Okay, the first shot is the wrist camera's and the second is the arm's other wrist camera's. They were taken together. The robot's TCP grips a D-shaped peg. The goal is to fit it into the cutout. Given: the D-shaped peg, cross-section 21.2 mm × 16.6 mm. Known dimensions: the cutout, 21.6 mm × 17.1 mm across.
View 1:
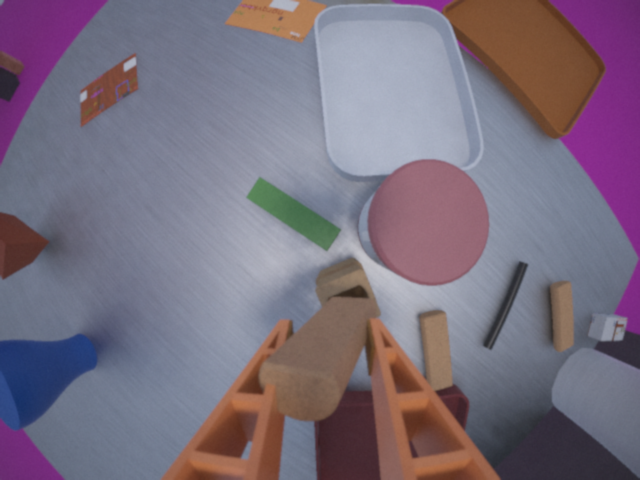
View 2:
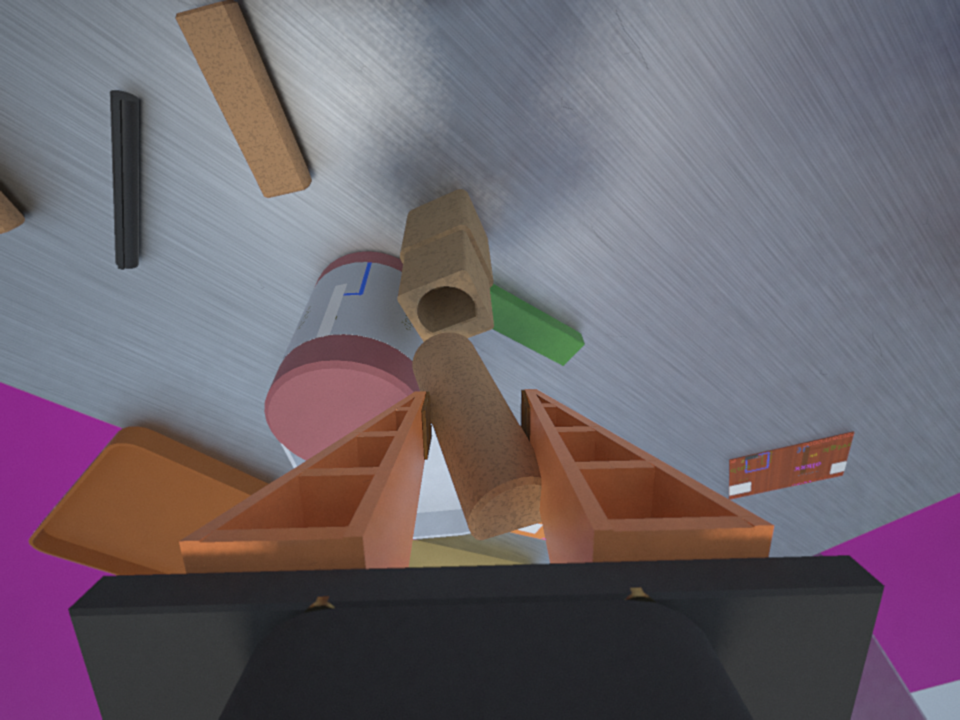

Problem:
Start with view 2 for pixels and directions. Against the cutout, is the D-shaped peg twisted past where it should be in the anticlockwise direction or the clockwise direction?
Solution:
clockwise
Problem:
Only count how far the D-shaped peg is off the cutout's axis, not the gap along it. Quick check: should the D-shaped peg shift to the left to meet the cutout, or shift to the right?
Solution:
It should shift to the right.
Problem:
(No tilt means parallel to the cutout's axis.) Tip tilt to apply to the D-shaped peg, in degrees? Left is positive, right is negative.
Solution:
-15°
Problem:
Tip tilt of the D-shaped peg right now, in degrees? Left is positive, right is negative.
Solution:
+15°
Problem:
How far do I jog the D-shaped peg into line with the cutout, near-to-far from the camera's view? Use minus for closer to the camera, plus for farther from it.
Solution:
-1.7 mm
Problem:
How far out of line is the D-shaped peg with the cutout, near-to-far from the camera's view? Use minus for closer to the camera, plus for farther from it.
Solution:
+1.7 mm
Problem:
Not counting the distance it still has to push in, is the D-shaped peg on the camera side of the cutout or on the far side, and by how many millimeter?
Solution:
On the far side, 1.7 mm.
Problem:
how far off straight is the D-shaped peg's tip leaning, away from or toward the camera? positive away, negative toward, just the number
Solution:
+6°
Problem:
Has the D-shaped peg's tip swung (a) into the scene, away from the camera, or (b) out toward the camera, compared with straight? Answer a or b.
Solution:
a
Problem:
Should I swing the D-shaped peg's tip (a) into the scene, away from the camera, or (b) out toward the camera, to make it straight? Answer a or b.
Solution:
b
